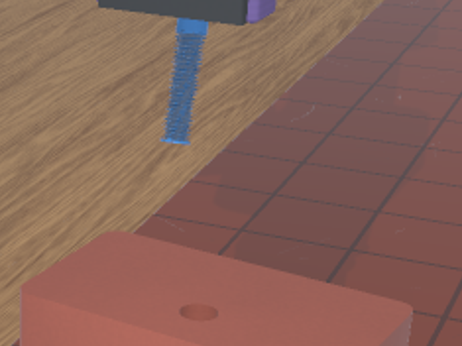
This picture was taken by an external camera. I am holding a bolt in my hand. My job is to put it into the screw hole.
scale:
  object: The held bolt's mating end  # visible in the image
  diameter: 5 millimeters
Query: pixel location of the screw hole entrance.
[198, 312]
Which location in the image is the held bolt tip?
[175, 142]
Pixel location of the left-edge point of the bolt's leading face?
[159, 141]
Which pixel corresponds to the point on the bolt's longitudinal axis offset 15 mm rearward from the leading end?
[189, 47]
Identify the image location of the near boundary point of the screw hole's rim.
[198, 320]
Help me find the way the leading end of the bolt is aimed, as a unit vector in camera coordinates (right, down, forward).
[-0.12, 0.98, 0.15]
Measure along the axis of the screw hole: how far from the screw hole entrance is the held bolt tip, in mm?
28.7 mm
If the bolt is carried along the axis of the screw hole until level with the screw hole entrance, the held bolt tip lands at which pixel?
[166, 306]
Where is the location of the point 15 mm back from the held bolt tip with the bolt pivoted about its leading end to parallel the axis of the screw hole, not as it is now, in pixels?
[180, 49]
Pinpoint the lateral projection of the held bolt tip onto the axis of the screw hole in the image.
[210, 147]
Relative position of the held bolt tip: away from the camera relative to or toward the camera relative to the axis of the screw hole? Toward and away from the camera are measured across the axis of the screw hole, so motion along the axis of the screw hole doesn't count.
away
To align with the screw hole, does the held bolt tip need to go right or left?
right
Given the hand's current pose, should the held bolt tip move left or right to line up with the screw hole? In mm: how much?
right, 5.4 mm
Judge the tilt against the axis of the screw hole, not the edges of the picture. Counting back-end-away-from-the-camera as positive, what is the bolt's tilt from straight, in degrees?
18 degrees
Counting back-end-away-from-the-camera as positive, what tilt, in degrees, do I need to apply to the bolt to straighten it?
-18 degrees
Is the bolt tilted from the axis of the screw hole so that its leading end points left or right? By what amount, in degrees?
left, 5 deg
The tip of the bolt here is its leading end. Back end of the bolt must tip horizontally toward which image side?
Left
